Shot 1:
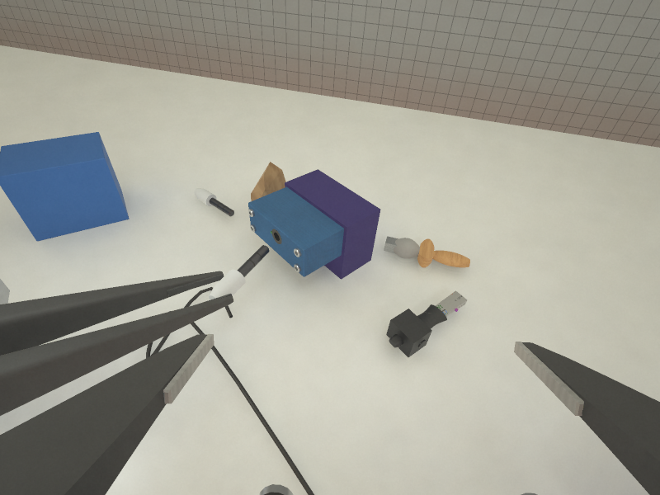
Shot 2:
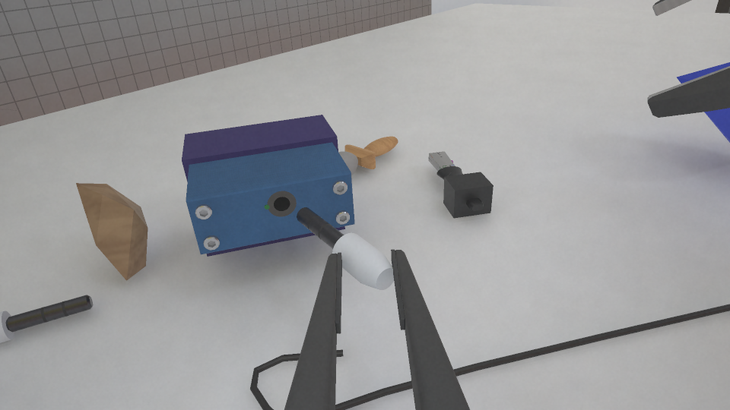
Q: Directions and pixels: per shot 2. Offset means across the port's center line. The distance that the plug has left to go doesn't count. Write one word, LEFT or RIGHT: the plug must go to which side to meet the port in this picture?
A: LEFT
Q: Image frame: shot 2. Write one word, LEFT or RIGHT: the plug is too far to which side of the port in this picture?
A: RIGHT
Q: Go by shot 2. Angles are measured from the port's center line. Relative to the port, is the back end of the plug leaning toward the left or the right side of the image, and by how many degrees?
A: Toward the right side, 20.0 degrees
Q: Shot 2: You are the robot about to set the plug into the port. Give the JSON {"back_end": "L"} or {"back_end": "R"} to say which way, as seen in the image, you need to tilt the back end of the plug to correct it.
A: {"back_end": "L"}
